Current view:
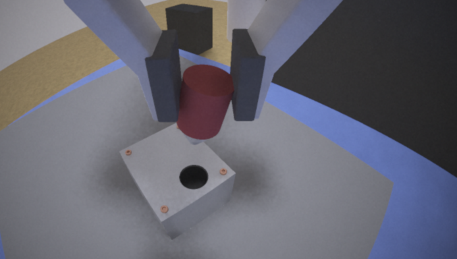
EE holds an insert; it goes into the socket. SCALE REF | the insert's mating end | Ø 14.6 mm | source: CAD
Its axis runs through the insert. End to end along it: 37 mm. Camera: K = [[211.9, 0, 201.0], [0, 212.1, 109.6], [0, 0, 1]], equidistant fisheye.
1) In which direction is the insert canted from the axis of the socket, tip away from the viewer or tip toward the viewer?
away
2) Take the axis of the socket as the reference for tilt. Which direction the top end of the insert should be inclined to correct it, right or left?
It should be inclined to the left.
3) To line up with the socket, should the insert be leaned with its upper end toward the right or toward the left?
Its upper end should be leaned toward the left.
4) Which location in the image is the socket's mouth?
(193, 176)
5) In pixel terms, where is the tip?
(194, 140)
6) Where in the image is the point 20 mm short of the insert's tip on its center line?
(201, 111)
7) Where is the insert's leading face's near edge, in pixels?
(194, 144)
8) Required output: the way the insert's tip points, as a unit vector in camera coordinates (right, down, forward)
[-0.18, 0.72, 0.67]
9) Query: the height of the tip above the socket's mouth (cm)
3.4
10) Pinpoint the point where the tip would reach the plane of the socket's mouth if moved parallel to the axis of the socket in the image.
(196, 176)
